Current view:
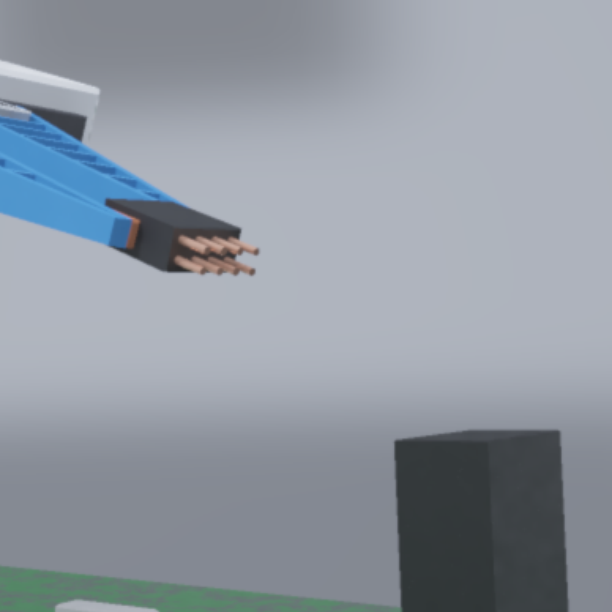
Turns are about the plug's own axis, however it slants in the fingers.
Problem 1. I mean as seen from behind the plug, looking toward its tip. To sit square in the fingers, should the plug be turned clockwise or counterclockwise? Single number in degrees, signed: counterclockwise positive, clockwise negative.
5

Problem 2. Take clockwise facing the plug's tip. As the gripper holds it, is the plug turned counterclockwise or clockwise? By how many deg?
5° counterclockwise

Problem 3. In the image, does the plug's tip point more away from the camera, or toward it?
Toward

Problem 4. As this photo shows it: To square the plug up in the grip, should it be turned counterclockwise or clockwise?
Clockwise

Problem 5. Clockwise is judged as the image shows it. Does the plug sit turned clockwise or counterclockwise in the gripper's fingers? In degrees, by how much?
5° counterclockwise
